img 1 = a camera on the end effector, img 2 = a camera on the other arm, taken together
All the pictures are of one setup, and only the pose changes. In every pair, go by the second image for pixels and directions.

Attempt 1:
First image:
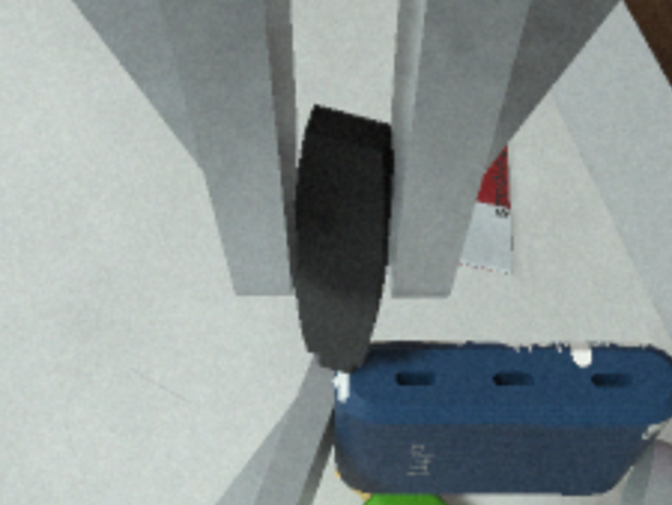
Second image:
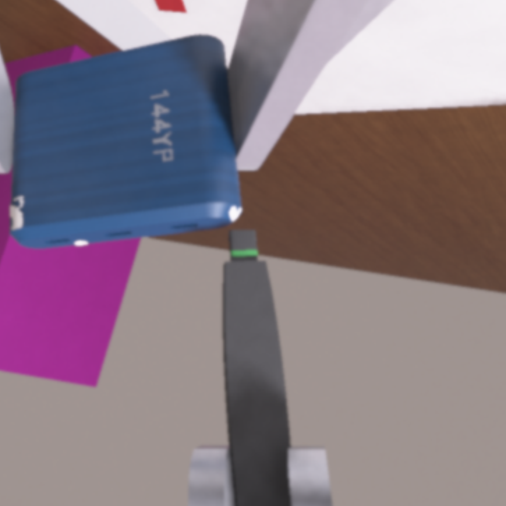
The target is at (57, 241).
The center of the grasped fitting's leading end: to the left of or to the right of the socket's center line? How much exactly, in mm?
Right, 33.0 mm
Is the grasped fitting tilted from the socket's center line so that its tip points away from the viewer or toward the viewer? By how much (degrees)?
Toward, 1°

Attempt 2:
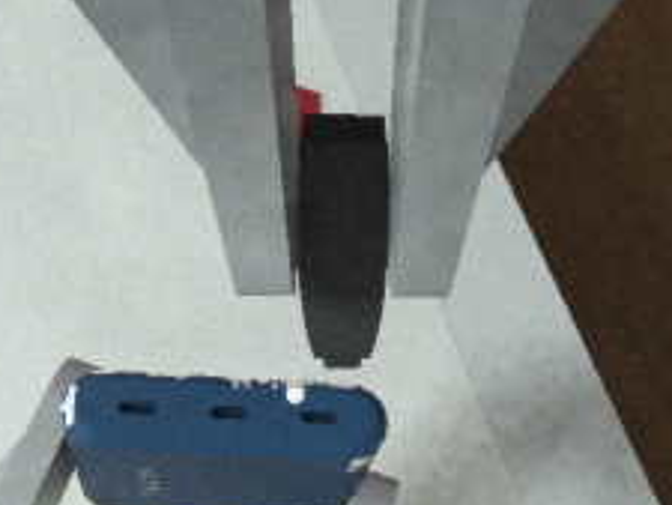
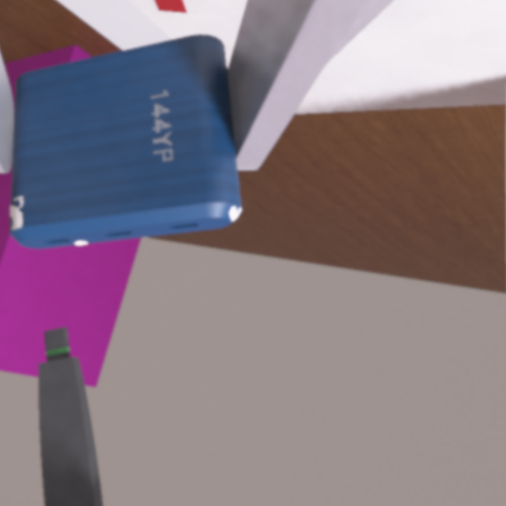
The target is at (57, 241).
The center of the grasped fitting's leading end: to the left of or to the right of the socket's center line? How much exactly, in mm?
Left, 0.2 mm
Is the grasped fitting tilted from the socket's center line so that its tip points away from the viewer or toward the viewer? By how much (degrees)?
Away, 3°

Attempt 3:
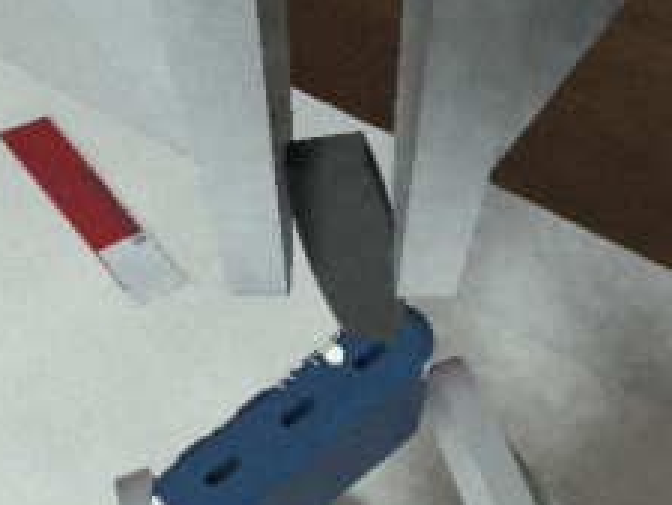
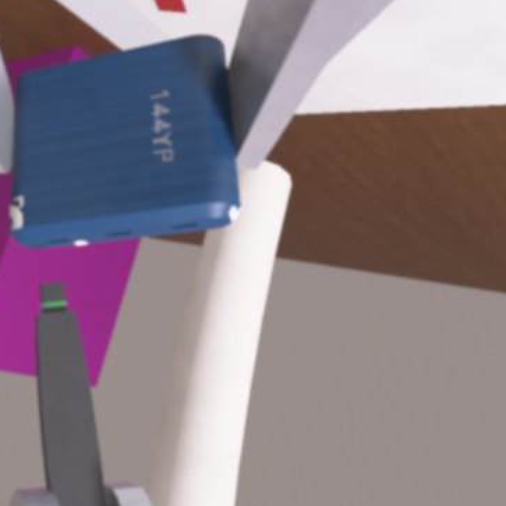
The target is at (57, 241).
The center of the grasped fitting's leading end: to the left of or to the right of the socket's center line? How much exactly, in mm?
Left, 1.0 mm
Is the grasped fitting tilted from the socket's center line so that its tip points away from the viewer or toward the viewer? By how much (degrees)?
Away, 3°

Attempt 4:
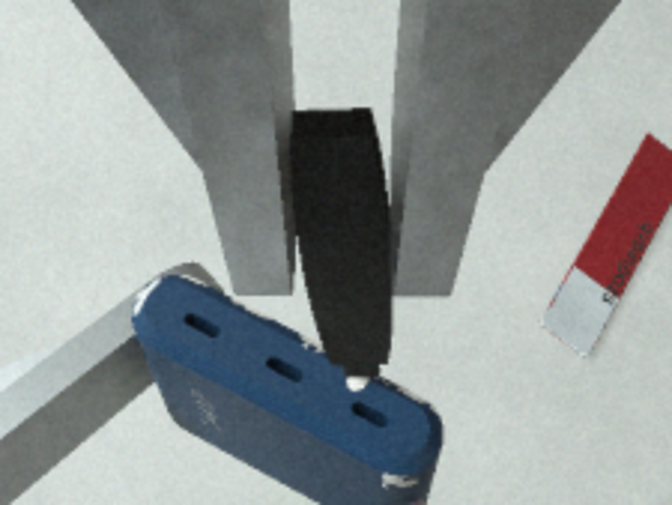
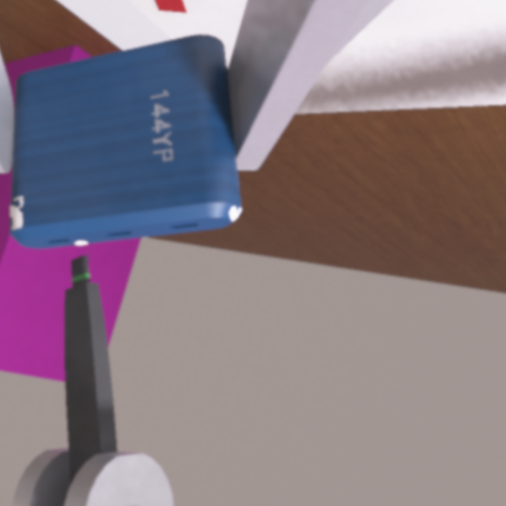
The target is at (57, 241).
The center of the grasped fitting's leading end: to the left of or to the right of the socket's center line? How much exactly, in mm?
Right, 4.1 mm
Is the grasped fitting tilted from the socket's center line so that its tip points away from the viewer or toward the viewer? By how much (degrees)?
Away, 2°

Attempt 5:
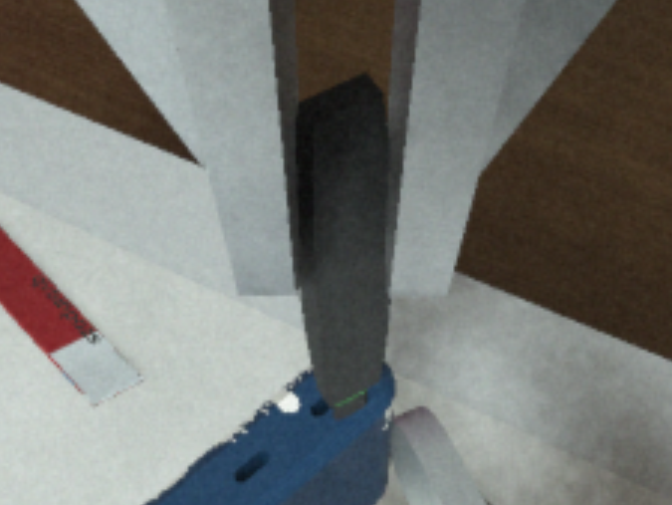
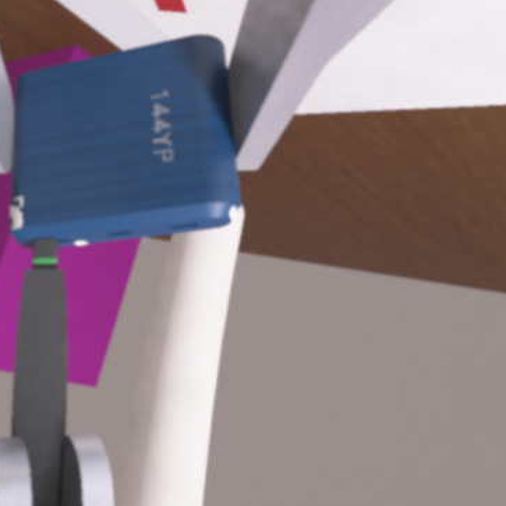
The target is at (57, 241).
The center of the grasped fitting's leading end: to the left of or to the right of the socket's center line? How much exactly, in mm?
Left, 2.2 mm
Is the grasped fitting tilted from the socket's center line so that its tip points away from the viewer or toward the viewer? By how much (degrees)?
Toward, 6°

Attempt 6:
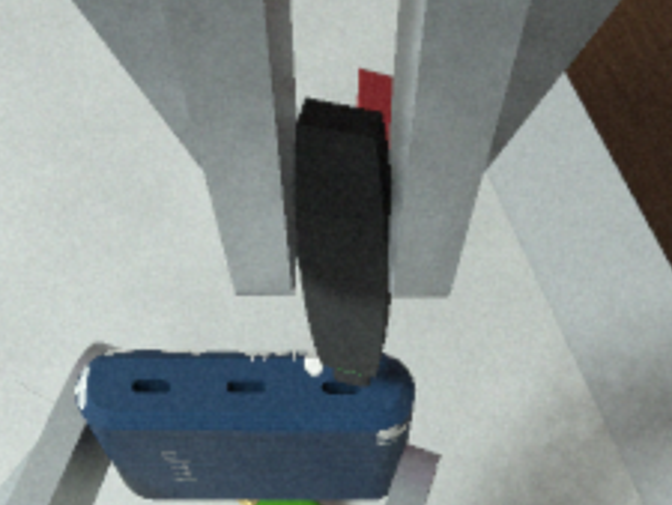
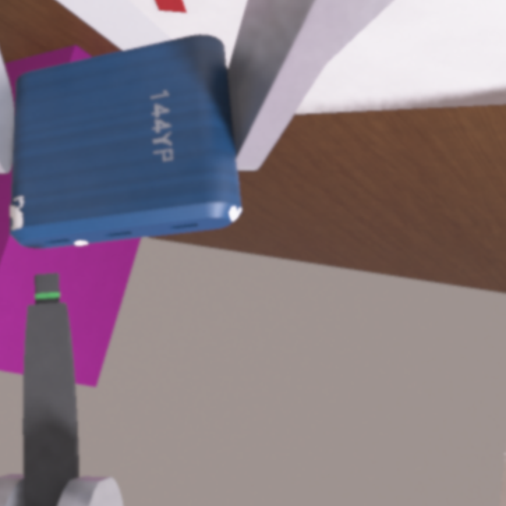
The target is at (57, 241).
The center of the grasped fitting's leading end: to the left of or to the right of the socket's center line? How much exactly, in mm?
Left, 1.9 mm
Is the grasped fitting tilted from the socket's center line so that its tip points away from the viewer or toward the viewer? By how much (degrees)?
Toward, 2°
